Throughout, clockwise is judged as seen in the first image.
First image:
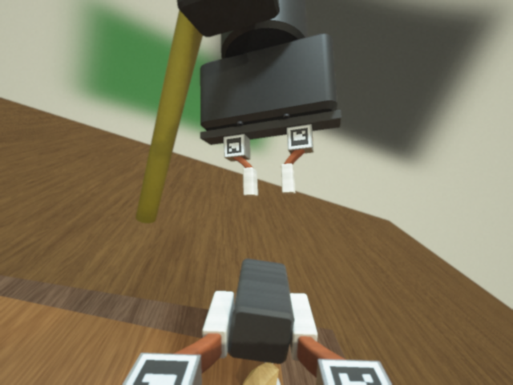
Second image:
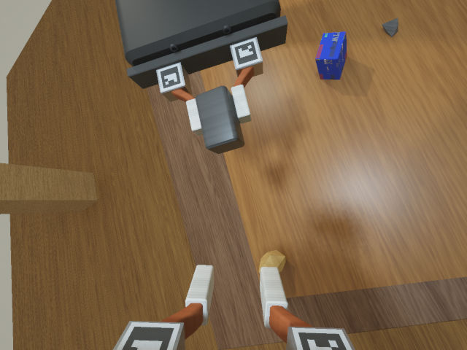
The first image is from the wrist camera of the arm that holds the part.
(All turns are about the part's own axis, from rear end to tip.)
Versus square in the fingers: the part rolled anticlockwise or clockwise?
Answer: clockwise
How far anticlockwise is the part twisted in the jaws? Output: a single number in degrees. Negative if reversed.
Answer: -7.5
